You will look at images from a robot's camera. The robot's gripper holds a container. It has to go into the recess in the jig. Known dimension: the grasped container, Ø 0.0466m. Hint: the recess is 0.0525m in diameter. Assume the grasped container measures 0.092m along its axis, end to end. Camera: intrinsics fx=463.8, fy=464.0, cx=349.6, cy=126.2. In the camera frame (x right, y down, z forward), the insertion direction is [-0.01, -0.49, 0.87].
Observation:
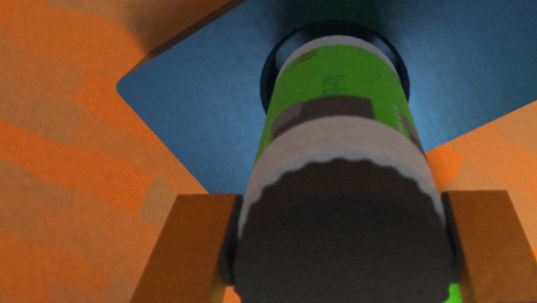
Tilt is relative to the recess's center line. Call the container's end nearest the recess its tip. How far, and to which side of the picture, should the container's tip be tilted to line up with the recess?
2° to the right
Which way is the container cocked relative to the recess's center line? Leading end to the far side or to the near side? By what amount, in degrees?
1° to the far side
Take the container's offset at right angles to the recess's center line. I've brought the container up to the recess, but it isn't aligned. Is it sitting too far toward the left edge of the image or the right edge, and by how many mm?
The right edge, 1.2 mm
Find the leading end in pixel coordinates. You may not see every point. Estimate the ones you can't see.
(338, 94)
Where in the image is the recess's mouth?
(334, 93)
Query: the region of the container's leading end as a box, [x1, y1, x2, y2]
[281, 39, 394, 143]
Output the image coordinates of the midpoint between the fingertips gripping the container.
(342, 207)
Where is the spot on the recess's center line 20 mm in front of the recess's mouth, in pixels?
(333, 118)
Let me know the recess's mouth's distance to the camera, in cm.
17.5 cm
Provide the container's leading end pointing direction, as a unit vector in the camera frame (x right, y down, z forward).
[-0.04, -0.47, 0.88]
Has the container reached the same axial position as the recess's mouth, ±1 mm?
Yes
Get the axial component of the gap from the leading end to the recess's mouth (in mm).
0.9
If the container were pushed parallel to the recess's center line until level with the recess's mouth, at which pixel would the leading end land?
(338, 93)
